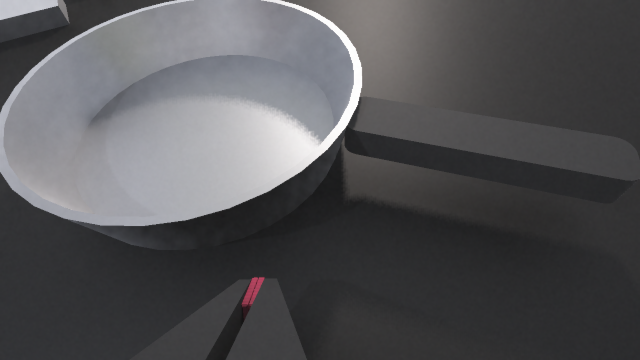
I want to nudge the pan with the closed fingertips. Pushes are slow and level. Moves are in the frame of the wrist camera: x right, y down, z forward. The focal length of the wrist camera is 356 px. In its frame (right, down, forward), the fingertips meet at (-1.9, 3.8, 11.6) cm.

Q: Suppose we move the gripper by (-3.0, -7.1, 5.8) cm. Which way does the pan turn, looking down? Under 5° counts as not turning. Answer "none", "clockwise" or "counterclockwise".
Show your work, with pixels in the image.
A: The push goes from (260, 296) to (218, 111).
In the image, it goes mostly up.
The center of mass is at (216, 118). Projected to the push's height, it's at (212, 105).
The push's line passes through the center of mass.
Pushing up, through the center of mass, slides it with almost no turn.
Answer: none

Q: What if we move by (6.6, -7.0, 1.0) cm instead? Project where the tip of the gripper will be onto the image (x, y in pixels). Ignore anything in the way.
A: (451, 88)
